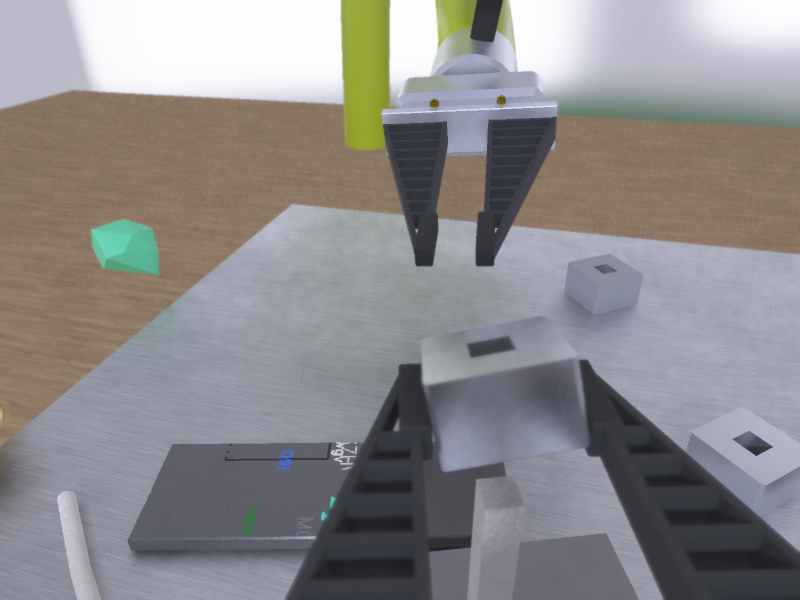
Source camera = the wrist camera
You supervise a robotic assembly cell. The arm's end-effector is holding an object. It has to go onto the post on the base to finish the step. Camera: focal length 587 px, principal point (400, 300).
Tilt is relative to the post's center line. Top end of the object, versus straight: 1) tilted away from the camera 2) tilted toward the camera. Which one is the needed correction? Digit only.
2

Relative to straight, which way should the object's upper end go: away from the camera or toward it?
Its upper end should go toward the camera.

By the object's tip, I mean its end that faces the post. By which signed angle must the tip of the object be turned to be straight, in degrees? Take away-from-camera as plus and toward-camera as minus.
+14.4°

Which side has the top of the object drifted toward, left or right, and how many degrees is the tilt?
Left, 14.5°

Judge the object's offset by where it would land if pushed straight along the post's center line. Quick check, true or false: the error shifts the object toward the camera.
False

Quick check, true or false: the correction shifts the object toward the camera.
True

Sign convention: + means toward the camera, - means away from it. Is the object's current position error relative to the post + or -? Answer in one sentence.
The error is -.

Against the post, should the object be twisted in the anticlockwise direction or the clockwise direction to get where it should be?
anticlockwise
